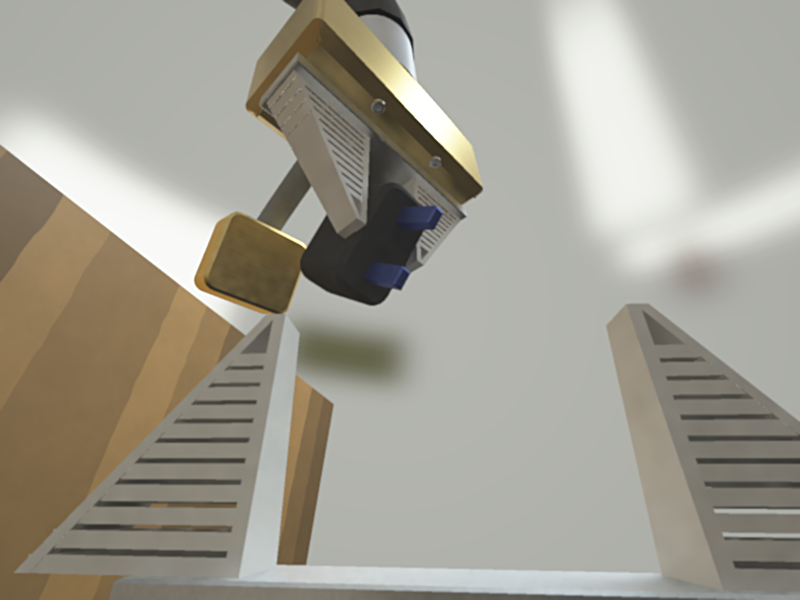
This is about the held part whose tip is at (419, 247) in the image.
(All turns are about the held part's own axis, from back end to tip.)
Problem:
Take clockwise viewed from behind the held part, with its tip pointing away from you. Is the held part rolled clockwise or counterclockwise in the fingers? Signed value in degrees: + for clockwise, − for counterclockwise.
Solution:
-5
